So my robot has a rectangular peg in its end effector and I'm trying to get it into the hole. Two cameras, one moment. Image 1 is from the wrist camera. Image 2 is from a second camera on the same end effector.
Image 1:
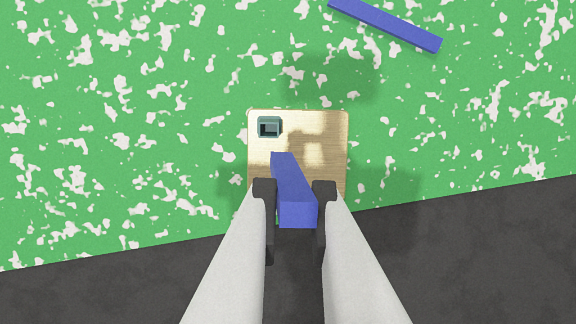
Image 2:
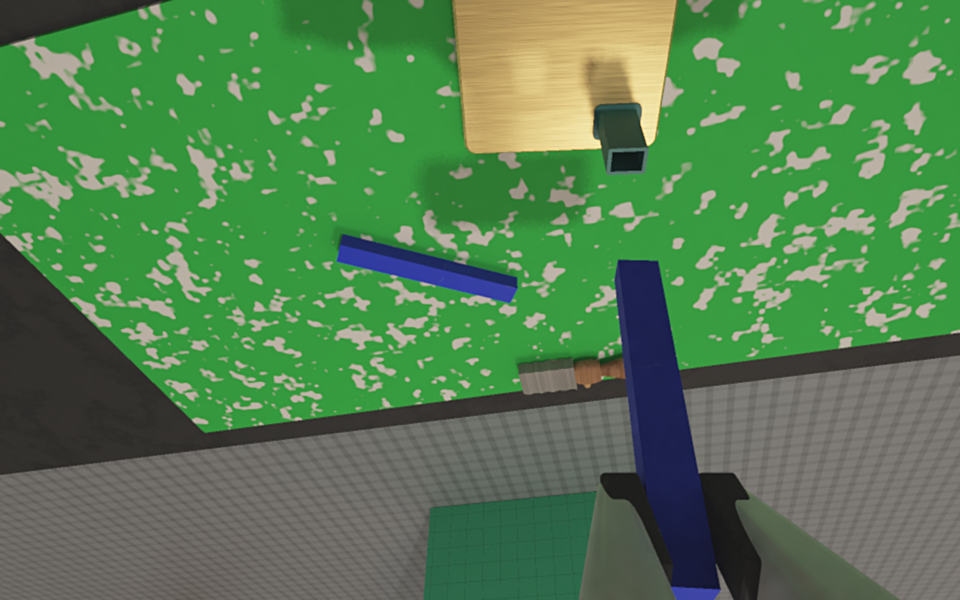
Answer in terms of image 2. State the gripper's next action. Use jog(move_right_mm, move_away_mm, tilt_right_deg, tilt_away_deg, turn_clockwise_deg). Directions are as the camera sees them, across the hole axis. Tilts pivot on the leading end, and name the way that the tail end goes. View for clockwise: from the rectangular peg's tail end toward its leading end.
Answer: jog(4.9, 8.6, 3, 1, -2)
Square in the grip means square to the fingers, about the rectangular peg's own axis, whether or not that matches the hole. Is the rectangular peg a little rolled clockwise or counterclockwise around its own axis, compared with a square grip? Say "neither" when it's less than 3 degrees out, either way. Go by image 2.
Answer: neither
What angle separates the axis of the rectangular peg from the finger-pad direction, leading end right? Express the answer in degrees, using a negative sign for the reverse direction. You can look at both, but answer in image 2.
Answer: 2.9
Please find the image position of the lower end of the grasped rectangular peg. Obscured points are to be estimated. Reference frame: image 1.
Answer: [280, 159]
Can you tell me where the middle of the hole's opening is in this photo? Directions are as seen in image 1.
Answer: [268, 130]
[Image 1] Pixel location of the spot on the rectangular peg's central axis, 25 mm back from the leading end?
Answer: [284, 170]
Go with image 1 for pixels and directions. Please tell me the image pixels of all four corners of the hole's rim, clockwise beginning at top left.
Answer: [260, 123], [277, 124], [276, 136], [260, 136]
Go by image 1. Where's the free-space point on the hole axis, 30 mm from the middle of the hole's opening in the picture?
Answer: [267, 136]
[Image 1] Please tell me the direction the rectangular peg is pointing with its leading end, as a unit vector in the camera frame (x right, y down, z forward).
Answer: [-0.09, -0.19, 0.98]
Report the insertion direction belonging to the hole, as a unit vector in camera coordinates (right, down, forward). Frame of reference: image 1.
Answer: [-0.04, -0.20, 0.98]
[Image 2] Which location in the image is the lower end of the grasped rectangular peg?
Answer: [635, 270]
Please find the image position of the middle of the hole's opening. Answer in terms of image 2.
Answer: [627, 161]
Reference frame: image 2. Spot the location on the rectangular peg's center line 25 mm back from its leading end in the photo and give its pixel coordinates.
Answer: [647, 344]
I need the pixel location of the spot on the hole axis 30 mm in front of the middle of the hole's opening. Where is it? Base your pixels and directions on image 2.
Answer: [641, 217]
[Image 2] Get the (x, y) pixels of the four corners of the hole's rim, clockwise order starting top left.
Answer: [612, 152], [644, 150], [641, 170], [610, 171]
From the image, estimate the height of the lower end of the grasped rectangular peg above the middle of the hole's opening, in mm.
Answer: 60
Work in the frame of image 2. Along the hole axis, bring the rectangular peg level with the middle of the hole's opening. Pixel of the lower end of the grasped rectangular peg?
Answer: [607, 144]
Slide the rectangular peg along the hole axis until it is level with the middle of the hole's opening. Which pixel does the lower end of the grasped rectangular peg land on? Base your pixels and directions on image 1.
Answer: [279, 141]
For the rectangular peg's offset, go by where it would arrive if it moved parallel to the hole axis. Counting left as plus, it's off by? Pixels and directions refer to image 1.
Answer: -7 mm
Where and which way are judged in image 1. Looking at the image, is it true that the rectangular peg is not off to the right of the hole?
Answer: No
